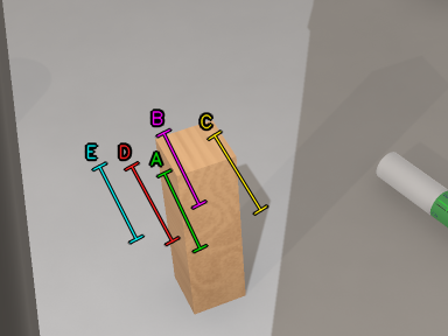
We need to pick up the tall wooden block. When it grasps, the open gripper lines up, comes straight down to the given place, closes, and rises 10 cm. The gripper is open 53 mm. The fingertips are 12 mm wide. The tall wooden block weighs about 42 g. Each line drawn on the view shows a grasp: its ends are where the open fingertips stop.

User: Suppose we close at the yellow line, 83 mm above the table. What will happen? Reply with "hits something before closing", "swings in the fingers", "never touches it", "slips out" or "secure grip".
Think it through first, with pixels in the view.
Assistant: Open fingertips: (214, 135) and (260, 210)
Way in: clear.
The fingers overlap it by 12 mm from their tips.
Width at the pads: 27 mm
Once gripped, the pads press on it head-on.
Weight: about 42 g
Center of mass: (203, 221), 13 mm horizontally from the middle of where it's gripped
The pads can hold that.
Answer: secure grip
